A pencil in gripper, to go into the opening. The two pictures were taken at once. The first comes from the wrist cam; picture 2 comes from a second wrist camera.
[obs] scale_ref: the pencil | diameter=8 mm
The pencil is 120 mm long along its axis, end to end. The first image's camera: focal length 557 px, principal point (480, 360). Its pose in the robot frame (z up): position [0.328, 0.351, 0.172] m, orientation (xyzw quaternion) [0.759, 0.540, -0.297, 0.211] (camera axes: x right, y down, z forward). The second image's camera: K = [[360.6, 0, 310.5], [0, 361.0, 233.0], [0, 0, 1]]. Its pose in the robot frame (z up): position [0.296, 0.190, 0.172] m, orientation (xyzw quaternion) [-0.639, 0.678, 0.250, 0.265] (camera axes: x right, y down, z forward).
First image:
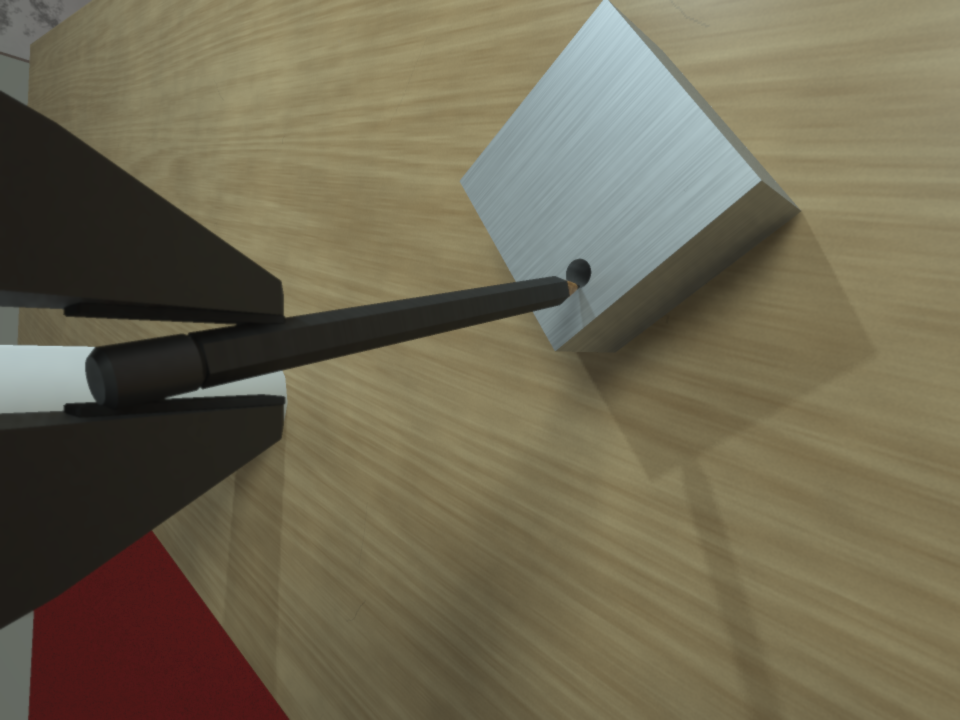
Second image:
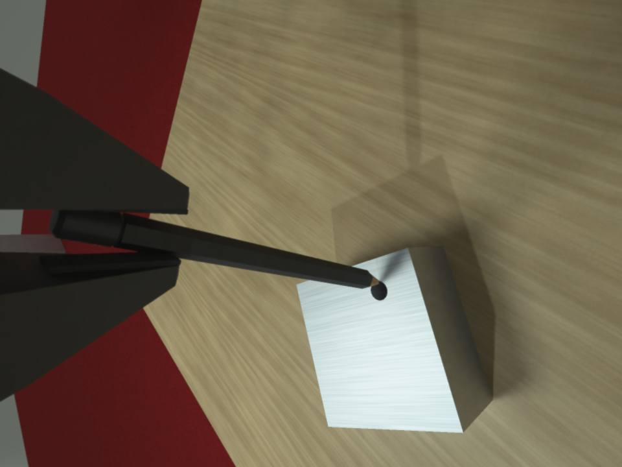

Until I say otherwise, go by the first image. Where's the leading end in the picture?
(578, 286)
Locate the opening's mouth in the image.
(578, 273)
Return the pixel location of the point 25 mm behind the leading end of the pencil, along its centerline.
(530, 295)
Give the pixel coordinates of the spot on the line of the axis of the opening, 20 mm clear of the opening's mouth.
(535, 264)
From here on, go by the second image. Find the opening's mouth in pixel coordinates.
(378, 290)
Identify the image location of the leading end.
(380, 282)
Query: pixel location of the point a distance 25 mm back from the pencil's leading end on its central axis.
(345, 275)
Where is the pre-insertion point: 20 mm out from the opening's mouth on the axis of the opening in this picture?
(351, 296)
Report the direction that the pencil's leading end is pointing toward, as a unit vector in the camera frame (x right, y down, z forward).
[0.67, 0.20, 0.72]
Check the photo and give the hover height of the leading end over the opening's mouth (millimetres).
0.2
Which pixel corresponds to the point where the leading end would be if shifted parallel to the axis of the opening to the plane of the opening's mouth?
(380, 282)
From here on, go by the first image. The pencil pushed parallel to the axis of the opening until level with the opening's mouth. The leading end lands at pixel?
(579, 286)
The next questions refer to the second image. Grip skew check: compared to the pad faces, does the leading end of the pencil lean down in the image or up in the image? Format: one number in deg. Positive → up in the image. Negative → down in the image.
-11
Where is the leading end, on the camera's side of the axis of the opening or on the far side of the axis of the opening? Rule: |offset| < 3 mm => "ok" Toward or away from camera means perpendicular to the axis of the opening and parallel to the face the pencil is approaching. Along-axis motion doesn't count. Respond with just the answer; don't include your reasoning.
ok
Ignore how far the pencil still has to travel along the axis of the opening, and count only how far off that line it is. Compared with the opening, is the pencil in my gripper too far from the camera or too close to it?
It's too close to the camera.
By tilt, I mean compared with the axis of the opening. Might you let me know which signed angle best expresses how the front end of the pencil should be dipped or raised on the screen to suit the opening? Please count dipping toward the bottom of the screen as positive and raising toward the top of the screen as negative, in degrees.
-11°
